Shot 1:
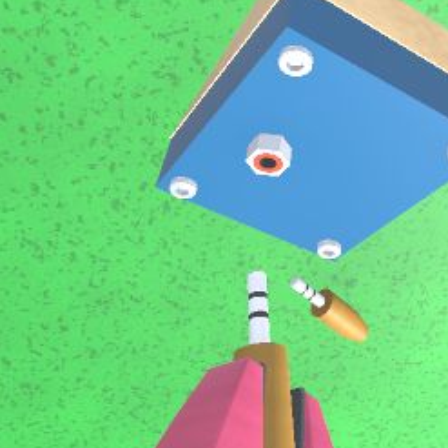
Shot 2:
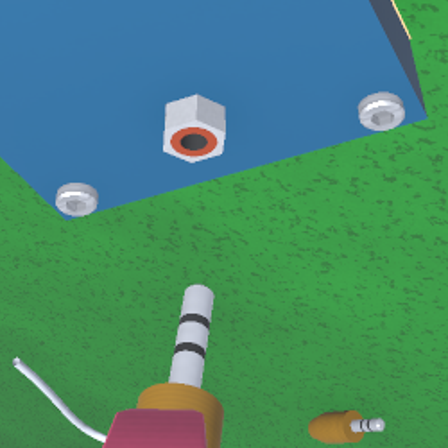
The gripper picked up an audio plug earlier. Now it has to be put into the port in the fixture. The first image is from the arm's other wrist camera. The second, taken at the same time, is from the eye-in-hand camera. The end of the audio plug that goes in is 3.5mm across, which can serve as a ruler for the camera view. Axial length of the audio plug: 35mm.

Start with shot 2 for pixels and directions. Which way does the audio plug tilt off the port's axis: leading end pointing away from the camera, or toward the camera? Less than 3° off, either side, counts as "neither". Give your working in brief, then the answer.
If it were straight, the audio plug would be seen about 62° from end-on
It's seen about 55° from end-on
Its rear end leans 62 - 55 = 7° toward the camera, so its leading end points away from the camera
Answer: Away

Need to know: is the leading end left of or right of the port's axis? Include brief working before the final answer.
Leading end at [199, 290], port at [193, 142]
Gap along the axis ≈ 23.6 mm
Pushed straight in, it lands at [203, 128]
Its miss has a component of 8.8 px right
Scale that way ≈ 7.06 px/mm
Offset = 8.8 / 7.06 = 1.2 mm
Answer: Right

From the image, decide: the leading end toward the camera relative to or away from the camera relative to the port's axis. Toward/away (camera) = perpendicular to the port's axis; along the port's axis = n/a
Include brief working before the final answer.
Shot 2: leading end at [199, 290], port at [193, 142]
Shot 1: leading end at [256, 273], port at [267, 163]
Let g be the gap along the axis, d the offset away from shot 2's camera, and s the offset to the right in shot 2
s ≈ 1.2 mm
In shot 2 it looks 17.1 mm out along the axis: 0.8 g + 0.6 d = 17.1
In shot 1 it looks 20.5 mm out along the axis: 0.79 g - 0.49 d + 0.37 s = 20.5
Solving: g = 23.6 mm, d = -2.9 mm
Answer: Toward

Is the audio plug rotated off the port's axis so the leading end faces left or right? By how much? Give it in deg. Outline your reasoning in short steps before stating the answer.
Leading end at [199, 290]
10 mm back along its center line: [186, 371]
If it were straight, that would be at [198, 378]
The difference has a component of 11.5 px left
At about 9.12 px/mm, that's 11.5 / 9.12 = 1.3 mm
Its rear end leans asin(1.3 / 10) = 7° that way, so its leading end points right
Answer: Right, 7°
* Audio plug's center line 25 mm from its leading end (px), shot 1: [263, 429]
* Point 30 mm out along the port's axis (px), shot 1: [248, 298]
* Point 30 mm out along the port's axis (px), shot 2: [187, 357]
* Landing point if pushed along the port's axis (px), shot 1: [270, 172]
